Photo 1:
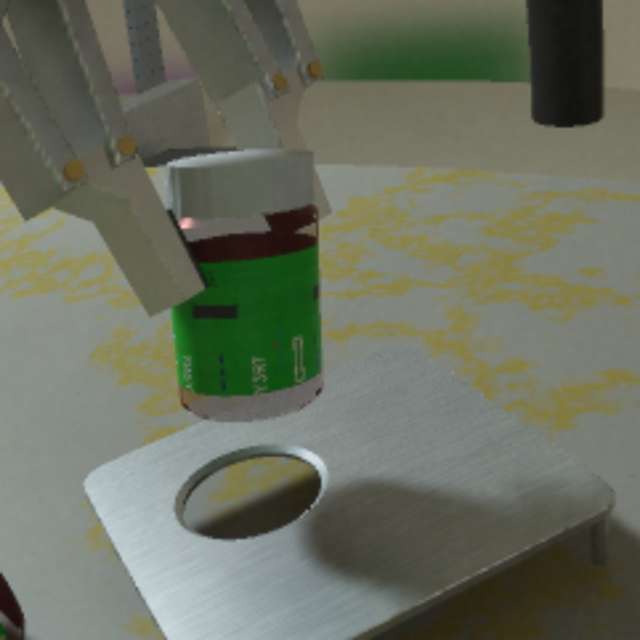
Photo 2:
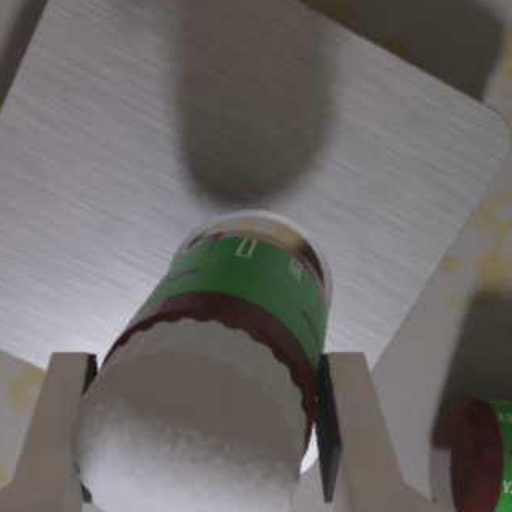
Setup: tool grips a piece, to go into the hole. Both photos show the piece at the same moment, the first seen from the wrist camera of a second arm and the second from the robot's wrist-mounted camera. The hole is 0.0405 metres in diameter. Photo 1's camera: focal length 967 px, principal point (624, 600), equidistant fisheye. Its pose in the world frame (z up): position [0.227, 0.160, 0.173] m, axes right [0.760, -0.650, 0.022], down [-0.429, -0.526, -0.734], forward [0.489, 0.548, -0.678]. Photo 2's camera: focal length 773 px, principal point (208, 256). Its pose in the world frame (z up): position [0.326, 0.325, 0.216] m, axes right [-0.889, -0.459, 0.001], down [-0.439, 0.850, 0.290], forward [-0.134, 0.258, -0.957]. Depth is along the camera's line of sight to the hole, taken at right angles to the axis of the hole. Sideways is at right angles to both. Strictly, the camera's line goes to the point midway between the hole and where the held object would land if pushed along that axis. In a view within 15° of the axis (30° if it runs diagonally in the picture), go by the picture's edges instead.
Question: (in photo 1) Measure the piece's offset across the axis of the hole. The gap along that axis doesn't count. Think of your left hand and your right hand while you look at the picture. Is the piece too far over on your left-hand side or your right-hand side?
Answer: It's too far over on the right-hand side.
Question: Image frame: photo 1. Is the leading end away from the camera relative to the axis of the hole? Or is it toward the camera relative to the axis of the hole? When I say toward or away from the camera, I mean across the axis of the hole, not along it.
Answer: toward
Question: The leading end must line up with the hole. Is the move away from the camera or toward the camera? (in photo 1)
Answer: away
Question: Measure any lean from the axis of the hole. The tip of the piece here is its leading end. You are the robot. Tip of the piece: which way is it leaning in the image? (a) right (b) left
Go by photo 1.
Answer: b
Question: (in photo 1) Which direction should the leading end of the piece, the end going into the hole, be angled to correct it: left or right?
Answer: right
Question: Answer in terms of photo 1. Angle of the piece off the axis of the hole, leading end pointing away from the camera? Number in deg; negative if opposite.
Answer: -8.8
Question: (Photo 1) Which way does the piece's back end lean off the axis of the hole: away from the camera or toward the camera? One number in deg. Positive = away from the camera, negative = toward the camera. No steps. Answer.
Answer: 8.8
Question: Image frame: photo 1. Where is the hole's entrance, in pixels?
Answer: (250, 489)
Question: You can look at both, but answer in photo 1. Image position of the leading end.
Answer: (252, 398)
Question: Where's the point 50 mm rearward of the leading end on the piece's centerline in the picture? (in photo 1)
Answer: (241, 206)
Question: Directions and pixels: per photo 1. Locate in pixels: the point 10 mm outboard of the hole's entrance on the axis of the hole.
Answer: (242, 459)
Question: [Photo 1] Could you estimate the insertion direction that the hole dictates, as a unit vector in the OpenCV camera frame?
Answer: [-0.02, 0.73, 0.68]
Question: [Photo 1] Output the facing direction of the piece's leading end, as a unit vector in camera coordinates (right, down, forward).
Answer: [-0.08, 0.85, 0.52]
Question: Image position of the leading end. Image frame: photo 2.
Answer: (244, 307)
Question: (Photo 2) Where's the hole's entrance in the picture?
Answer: (249, 291)
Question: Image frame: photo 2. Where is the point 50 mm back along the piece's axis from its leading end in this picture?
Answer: (199, 417)
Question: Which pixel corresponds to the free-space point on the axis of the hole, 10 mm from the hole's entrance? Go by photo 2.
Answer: (251, 304)
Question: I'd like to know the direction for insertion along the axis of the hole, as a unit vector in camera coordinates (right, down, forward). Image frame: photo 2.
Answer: [0.00, -0.29, 0.96]
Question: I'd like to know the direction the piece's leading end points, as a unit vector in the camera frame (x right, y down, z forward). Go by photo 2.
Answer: [0.20, -0.31, 0.93]
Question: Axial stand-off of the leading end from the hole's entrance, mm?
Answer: 28.9 mm
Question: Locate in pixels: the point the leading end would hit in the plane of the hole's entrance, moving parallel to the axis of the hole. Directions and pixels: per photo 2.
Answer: (239, 268)
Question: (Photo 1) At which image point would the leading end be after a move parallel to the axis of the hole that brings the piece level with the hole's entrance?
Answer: (273, 489)
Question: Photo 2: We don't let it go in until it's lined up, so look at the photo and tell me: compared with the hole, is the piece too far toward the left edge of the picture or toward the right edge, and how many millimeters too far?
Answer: Toward the left edge, 1.6 mm
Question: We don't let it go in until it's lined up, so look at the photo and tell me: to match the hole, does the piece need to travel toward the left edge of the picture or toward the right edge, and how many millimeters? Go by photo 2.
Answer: Toward the right edge, 1.6 mm
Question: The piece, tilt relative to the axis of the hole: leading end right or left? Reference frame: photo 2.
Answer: right
